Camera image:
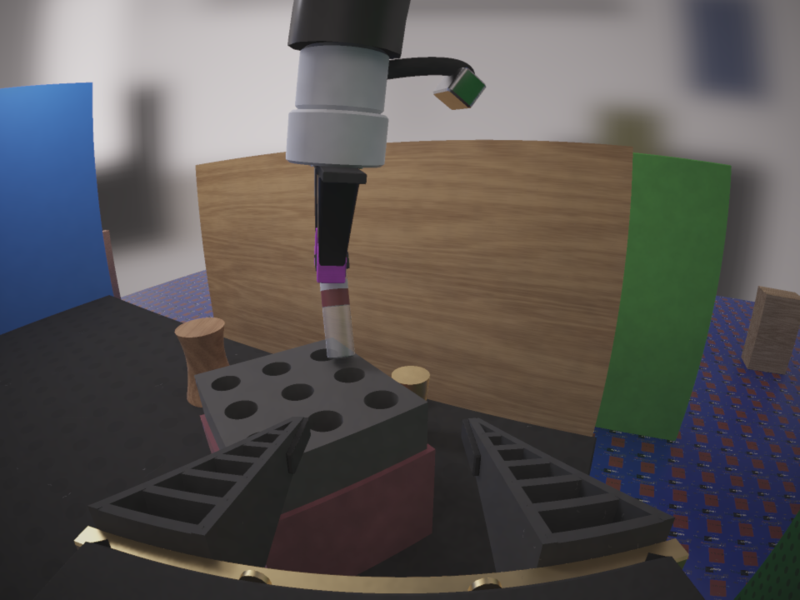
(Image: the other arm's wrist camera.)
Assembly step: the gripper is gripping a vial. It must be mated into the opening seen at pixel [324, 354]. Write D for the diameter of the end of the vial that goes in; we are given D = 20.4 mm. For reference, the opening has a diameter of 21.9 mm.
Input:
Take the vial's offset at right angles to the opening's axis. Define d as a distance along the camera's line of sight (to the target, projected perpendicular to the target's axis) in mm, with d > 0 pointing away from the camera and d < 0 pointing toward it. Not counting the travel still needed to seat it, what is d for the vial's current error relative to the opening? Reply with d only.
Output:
-15.2
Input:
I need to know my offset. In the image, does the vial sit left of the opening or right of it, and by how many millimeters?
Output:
Right of it, 12.8 mm
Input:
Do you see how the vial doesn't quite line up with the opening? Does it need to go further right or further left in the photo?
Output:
It needs to go further left.
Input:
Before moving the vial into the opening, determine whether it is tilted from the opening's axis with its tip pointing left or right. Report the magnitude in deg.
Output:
Right, 1 deg
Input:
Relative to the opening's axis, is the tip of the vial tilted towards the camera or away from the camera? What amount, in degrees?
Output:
Towards, 21 deg
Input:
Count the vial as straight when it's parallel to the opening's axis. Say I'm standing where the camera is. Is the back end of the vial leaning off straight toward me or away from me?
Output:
Away
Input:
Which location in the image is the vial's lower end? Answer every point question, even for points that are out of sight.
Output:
(341, 357)
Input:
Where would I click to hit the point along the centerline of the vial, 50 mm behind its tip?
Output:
(334, 289)
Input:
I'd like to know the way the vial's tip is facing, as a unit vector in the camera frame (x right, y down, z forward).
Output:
[0.10, 0.99, -0.03]
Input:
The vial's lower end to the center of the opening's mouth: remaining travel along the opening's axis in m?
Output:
0.0043 m
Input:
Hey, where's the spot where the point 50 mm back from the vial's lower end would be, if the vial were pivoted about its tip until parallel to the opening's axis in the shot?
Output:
(336, 291)
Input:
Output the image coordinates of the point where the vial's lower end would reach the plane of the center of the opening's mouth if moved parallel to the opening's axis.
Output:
(341, 362)
